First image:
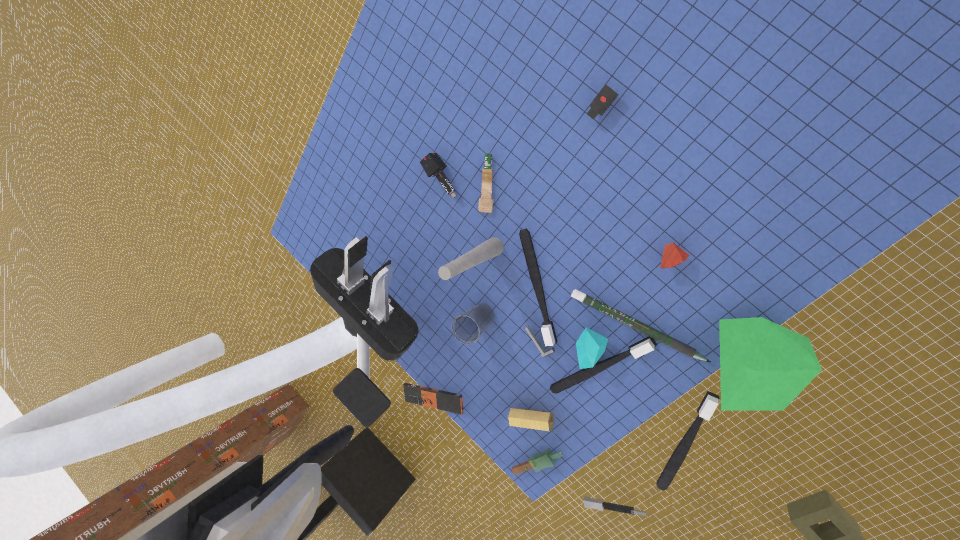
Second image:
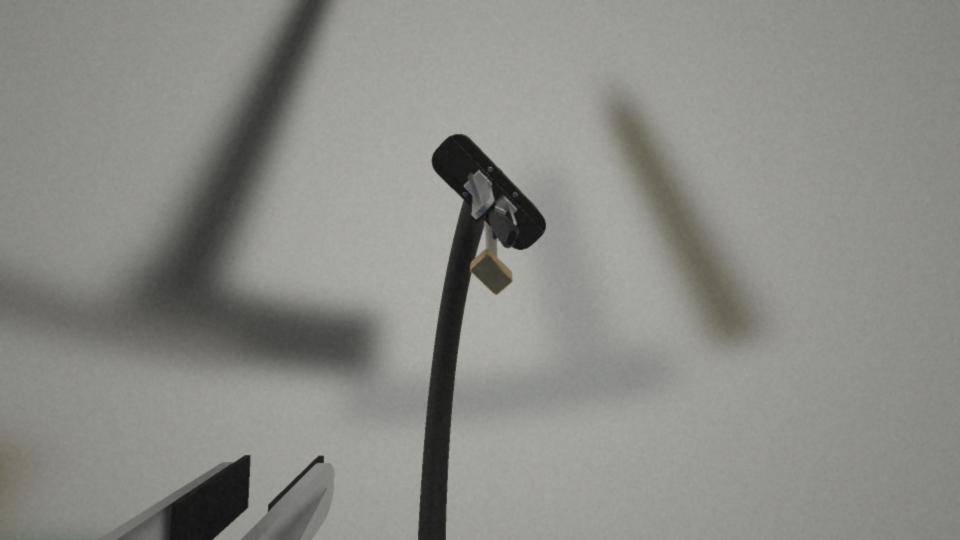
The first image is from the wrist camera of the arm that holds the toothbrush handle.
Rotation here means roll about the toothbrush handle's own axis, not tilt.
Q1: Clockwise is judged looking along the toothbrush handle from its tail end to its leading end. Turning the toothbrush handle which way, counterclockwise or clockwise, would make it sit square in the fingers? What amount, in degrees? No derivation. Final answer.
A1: counterclockwise, 23.5°
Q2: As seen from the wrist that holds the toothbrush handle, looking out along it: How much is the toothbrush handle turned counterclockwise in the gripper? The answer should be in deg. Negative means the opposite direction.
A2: -23.5
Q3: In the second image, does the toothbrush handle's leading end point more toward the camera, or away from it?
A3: toward
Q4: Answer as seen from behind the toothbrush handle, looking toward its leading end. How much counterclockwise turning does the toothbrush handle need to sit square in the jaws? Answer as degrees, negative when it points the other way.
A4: 23.5
